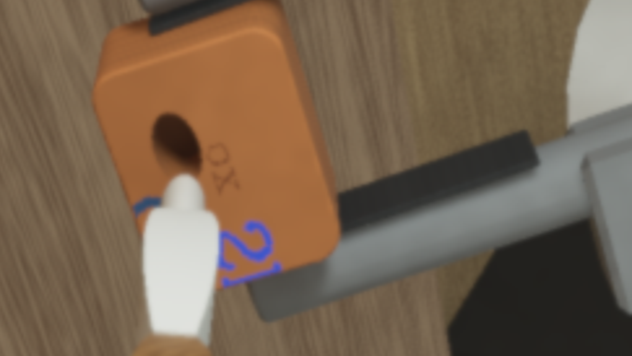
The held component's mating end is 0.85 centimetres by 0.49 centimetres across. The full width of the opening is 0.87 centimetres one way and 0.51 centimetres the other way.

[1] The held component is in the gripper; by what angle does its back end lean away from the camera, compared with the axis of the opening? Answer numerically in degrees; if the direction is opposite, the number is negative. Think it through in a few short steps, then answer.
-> Tip at (182, 210)
30 mm back along its center line: (173, 334)
If it were straight, that would be at (171, 336)
The difference has a component of 2.3 px towards the camera
At about 9.44 px/mm, that's 2.3 / 9.44 = 0.2 mm
Its back end leans asin(0.2 / 30) = 0° that way
Answer: 0

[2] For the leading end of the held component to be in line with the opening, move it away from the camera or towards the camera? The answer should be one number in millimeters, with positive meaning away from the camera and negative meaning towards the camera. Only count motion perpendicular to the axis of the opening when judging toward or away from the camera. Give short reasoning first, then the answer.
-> Tip at (182, 210), opening at (176, 149)
Gap along the axis ≈ 7.0 mm
Pushed straight in, it lands at (184, 185)
Its miss has a component of 35.3 px away from the camera
Scale that way ≈ 8.57 px/mm
Offset = 35.3 / 8.57 = 4.1 mm
Answer: -4.1

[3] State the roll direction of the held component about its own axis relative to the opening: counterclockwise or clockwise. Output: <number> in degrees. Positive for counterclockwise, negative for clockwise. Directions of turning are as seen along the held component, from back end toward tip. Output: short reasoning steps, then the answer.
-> Across its tip, its midline runs from (161, 208) to (203, 212)
Matched to the opening, that would run from (162, 216) to (202, 204)
So it's rolled about 23° clockwise
Answer: -23

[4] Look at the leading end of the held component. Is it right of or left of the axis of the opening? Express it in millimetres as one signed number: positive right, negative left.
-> +1.2

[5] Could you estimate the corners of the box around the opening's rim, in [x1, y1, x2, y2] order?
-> [151, 112, 202, 185]

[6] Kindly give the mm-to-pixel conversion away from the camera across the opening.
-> 8.7

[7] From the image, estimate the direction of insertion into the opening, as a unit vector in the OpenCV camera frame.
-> [0.07, -0.55, 0.83]
